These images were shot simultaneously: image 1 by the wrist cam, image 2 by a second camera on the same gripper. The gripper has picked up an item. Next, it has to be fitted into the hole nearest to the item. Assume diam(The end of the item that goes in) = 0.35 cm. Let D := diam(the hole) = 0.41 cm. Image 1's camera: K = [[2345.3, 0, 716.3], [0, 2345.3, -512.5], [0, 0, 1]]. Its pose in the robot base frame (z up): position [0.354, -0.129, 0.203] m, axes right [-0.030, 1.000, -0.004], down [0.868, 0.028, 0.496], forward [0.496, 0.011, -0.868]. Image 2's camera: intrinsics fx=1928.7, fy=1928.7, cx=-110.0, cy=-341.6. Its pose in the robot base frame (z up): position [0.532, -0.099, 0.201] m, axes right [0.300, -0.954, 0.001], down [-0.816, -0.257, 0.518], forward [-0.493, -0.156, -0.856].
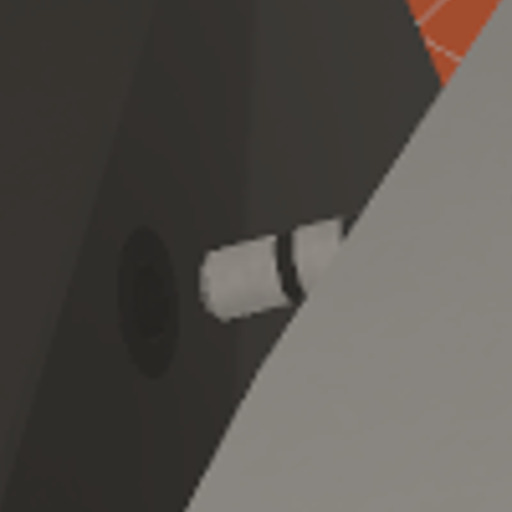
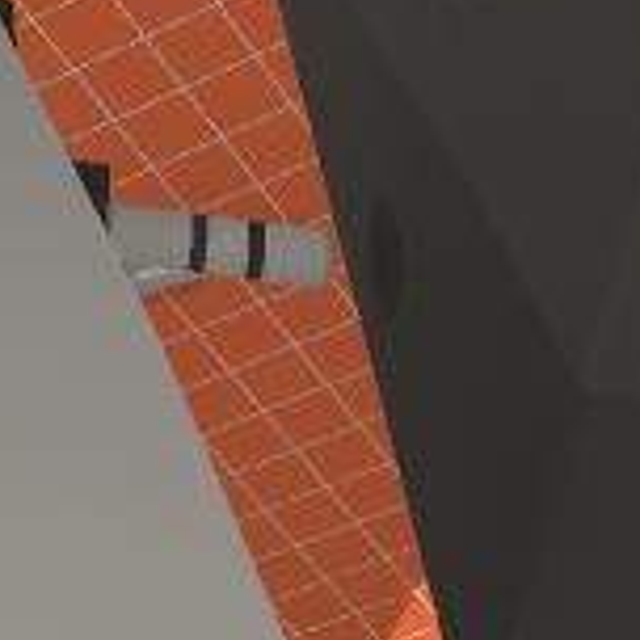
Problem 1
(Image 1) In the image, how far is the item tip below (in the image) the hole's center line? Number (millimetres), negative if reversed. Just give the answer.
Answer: -0.1

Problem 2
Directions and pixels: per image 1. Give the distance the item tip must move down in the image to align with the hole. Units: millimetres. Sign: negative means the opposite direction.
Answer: +0.1

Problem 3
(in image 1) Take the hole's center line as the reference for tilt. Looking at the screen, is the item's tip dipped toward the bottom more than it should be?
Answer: Yes

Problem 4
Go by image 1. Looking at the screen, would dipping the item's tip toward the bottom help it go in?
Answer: No

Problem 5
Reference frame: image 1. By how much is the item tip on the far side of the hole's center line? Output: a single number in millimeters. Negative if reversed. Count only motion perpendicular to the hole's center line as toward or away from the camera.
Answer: -0.1

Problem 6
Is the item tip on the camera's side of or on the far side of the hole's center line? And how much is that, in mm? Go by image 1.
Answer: Camera's side, 0.1 mm
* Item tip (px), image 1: x=207, y=288
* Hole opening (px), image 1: x=148, y=301
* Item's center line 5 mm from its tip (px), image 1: x=300, y=263
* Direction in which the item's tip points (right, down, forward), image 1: [-0.97, 0.26, 0.01]
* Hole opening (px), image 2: x=384, y=258
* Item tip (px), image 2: x=330, y=259
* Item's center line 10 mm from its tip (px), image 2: x=167, y=239
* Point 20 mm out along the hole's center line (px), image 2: x=60, y=252
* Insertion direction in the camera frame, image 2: [1.00, 0.02, 0.01]
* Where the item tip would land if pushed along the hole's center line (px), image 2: x=383, y=260
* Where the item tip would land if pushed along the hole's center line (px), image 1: x=147, y=299

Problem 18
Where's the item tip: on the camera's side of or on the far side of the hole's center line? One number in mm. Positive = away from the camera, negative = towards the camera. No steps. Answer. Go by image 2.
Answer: +0.1
